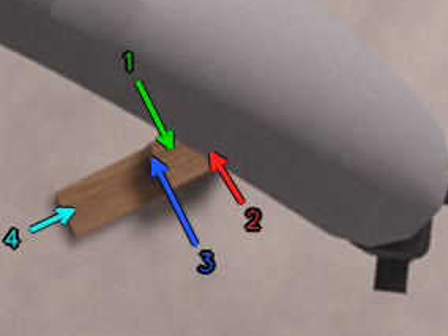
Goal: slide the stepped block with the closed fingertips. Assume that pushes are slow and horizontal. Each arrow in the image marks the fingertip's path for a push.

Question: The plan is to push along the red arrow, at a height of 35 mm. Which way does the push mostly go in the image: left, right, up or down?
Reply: up

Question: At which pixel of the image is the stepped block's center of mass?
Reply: (169, 162)

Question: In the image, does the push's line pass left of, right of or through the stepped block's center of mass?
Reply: Right of it

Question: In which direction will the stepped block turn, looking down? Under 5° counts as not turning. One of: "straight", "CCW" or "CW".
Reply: CCW
